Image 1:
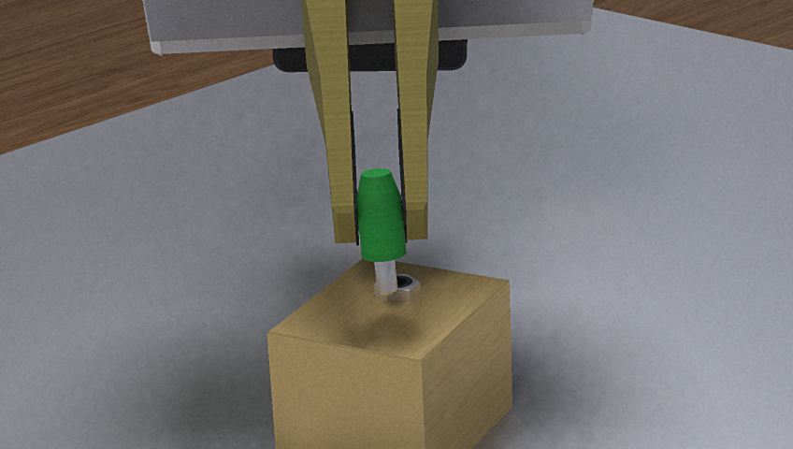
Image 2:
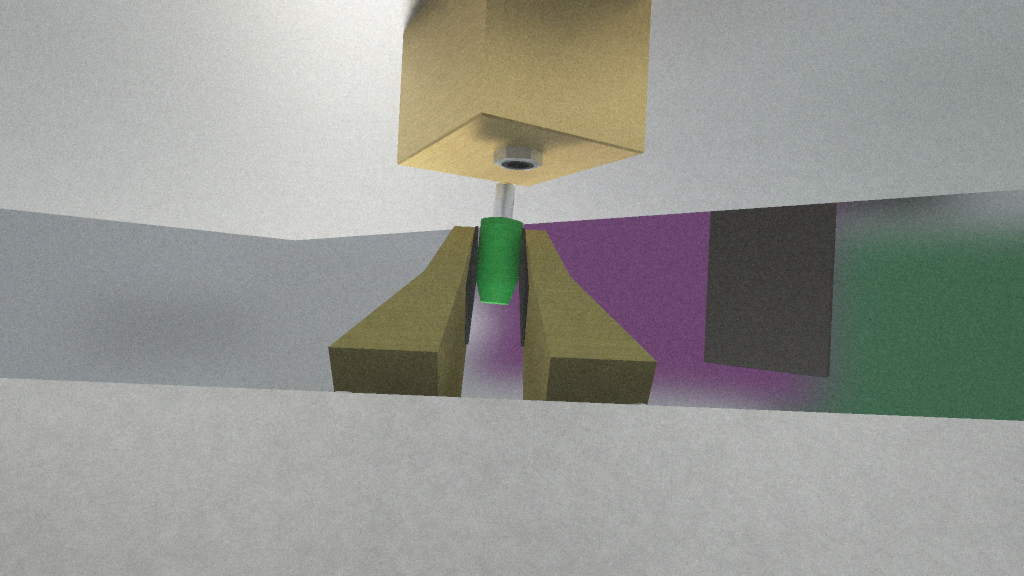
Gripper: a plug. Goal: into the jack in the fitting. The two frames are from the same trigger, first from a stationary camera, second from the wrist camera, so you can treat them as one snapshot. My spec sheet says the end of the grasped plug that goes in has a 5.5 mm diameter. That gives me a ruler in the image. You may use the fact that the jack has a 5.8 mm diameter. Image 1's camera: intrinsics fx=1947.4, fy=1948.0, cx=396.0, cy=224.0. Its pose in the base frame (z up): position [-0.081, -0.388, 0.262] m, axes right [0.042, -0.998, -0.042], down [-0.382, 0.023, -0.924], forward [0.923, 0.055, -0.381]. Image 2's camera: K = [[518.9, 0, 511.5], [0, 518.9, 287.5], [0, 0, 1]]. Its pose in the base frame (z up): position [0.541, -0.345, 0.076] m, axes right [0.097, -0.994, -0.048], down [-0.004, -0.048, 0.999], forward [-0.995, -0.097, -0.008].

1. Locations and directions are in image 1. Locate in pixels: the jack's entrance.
(397, 281)
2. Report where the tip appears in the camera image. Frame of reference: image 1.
(387, 292)
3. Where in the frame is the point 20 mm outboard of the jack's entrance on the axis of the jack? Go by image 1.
(394, 214)
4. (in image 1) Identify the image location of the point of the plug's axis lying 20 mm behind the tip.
(380, 222)
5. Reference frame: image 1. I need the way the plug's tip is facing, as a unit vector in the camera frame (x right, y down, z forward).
[0.09, 0.95, 0.31]
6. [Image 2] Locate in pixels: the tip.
(505, 183)
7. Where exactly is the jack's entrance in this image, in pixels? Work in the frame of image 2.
(517, 165)
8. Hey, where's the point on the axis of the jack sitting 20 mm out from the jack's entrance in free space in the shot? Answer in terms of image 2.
(514, 242)
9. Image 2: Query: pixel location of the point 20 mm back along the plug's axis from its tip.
(499, 253)
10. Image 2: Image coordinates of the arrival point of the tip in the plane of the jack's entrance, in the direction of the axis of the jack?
(506, 175)
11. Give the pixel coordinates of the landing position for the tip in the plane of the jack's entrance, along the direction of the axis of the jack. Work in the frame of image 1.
(388, 300)
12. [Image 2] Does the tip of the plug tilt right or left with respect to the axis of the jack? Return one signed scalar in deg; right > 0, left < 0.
2.7
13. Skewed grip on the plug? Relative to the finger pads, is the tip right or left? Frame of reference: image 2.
right
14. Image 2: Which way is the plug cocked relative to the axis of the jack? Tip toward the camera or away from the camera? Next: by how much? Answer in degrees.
4.2 degrees away
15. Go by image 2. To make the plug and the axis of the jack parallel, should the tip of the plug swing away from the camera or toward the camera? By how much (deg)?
4.2 degrees toward
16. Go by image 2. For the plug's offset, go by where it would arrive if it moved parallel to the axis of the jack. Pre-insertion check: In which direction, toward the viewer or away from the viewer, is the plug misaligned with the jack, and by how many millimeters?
Away from the viewer, 12.2 mm
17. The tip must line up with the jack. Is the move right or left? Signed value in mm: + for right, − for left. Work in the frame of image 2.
2.9
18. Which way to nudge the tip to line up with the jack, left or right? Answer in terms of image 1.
right
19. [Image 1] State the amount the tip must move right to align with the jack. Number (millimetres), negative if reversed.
2.7
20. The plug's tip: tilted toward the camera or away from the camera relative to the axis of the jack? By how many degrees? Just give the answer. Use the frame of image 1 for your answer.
4.1 degrees toward
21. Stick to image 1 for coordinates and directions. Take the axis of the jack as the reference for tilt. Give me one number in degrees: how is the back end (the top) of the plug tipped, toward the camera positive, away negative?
-4.1°
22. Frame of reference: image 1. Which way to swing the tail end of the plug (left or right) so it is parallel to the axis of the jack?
right
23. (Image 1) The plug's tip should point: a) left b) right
a
